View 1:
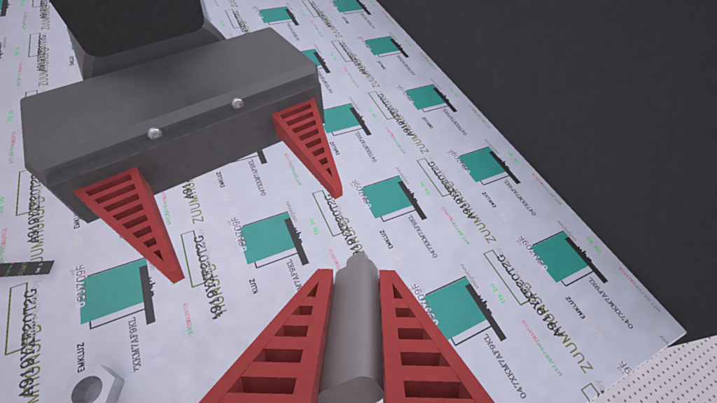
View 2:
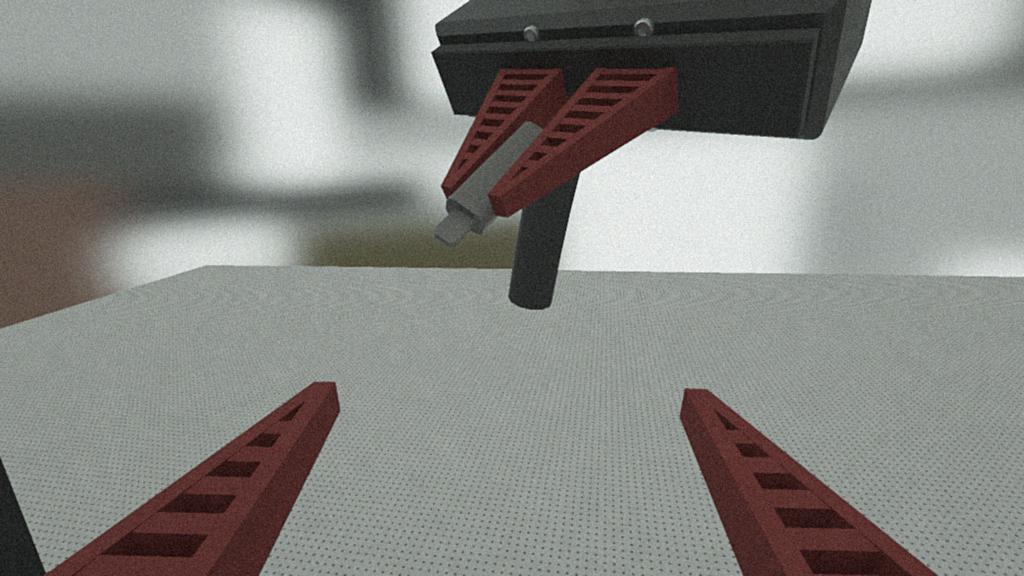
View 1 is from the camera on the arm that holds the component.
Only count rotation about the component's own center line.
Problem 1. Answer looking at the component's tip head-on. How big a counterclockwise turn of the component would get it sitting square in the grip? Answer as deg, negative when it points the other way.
31.9

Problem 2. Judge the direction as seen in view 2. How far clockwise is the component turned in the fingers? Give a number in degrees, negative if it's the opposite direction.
31.9
